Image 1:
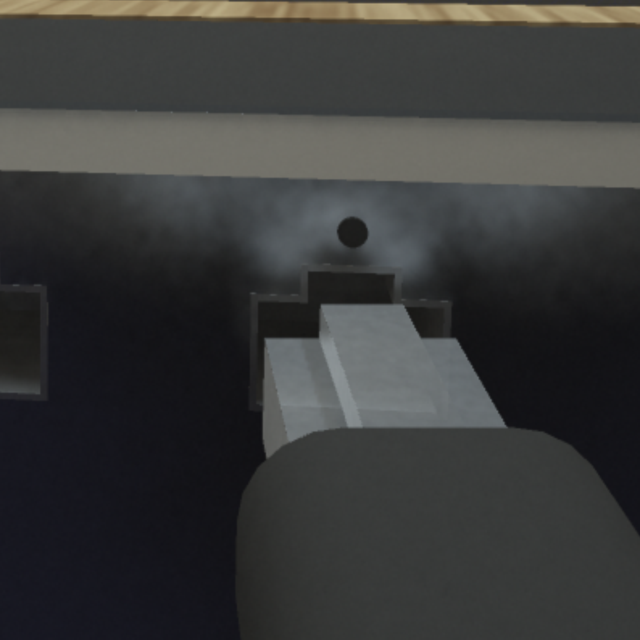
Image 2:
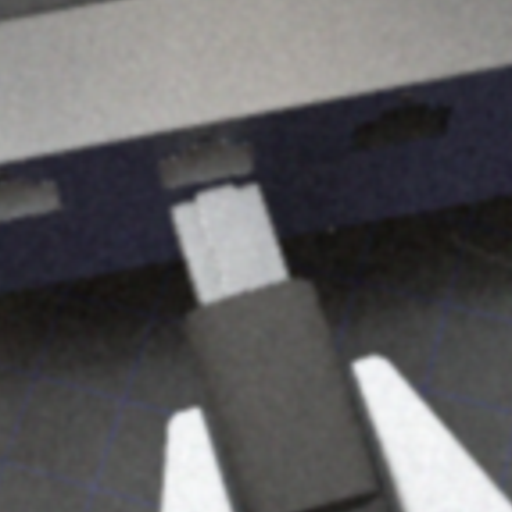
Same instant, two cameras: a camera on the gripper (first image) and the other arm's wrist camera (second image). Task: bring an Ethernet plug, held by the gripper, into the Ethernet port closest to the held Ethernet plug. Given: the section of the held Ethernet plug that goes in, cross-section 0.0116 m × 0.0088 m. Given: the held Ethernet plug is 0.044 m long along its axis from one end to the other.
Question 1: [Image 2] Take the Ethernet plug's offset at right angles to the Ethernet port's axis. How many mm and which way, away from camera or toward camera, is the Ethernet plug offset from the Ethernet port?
0.8 mm toward the camera.
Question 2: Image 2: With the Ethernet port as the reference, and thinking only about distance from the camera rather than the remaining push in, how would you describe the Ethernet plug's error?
Closer to the camera than the target
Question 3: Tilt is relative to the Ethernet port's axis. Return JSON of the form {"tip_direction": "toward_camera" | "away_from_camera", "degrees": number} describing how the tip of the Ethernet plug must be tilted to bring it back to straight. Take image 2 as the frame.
{"tip_direction": "away_from_camera", "degrees": 5}
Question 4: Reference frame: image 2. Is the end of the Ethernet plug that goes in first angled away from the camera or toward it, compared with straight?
toward
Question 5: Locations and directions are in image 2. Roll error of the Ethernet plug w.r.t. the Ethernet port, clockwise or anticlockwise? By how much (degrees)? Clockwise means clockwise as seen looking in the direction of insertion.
0°
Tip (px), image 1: [357, 385]
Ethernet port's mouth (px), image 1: [348, 356]
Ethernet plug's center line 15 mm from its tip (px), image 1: [417, 549]
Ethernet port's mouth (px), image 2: [207, 166]
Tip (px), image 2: [215, 204]
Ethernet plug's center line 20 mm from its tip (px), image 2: [258, 339]
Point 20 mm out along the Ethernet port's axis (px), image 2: [236, 297]
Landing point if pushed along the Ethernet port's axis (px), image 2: [206, 163]
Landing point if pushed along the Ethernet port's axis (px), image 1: [348, 344]
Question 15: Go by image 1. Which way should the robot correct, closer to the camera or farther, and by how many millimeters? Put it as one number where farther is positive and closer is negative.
+0.8 mm
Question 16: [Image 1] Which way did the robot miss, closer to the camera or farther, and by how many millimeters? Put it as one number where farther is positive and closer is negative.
-0.8 mm
